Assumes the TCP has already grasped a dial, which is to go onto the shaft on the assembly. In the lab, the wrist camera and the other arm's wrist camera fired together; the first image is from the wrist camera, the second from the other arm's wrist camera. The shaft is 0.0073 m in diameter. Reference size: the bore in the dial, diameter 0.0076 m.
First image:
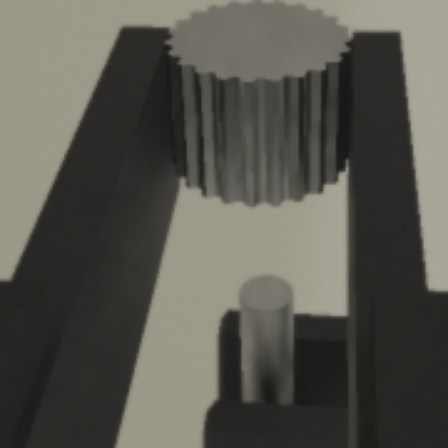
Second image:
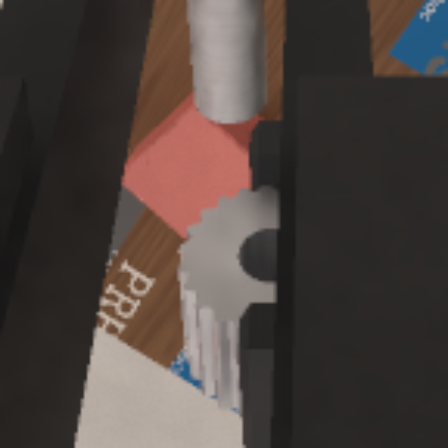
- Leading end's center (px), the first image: (260, 156)
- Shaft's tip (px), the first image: (266, 292)
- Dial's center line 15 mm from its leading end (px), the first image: (258, 42)
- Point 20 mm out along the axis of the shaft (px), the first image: (263, 168)
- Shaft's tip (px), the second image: (231, 97)
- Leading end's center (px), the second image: (272, 254)
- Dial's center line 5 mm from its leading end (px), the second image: (273, 284)
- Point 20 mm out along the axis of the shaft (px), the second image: (237, 230)
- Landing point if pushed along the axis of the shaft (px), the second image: (268, 97)
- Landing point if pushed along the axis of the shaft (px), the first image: (264, 311)
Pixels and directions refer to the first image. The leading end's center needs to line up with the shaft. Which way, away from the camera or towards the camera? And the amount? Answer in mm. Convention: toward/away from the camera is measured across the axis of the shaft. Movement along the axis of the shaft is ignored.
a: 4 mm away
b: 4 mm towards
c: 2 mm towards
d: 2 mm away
a
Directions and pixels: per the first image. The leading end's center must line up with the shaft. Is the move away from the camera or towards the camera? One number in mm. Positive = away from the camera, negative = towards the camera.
+4
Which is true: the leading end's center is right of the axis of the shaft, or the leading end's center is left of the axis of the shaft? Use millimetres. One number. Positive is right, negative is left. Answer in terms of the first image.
0
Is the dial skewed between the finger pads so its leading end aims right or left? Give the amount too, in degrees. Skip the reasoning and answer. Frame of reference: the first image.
0 degrees
